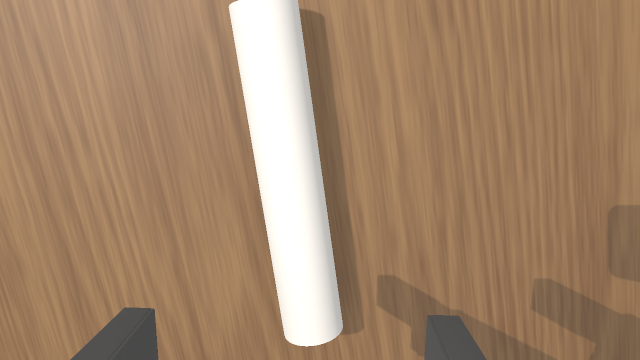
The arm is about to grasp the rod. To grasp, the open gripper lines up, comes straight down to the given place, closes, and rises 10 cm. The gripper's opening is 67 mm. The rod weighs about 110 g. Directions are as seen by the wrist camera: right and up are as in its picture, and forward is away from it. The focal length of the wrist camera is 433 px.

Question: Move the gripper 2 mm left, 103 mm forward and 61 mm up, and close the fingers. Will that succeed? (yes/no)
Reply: yes

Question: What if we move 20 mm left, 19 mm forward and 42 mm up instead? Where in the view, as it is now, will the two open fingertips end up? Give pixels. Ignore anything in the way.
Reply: (113, 172) and (339, 176)

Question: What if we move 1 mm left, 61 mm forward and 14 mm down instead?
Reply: (212, 318) and (383, 322)
